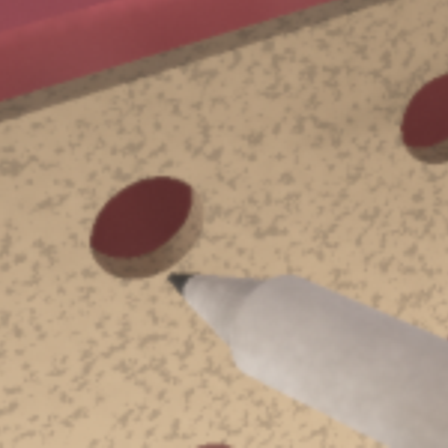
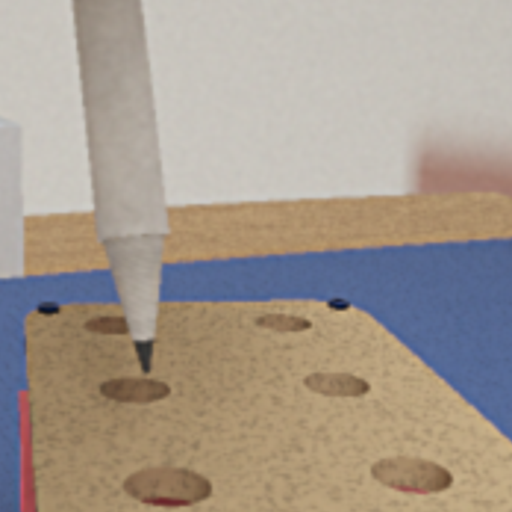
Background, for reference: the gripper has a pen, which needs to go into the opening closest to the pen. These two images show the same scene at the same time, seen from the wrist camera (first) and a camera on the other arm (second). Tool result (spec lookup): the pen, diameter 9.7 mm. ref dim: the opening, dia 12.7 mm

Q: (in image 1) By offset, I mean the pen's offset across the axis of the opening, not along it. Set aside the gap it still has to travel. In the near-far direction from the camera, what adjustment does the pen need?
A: Move it farther from the camera.
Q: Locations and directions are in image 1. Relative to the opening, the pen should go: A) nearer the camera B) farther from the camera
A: B
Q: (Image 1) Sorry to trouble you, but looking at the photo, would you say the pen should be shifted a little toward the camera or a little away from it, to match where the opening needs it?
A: away
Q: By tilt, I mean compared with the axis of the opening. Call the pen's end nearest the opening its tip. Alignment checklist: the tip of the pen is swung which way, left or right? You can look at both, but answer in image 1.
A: left
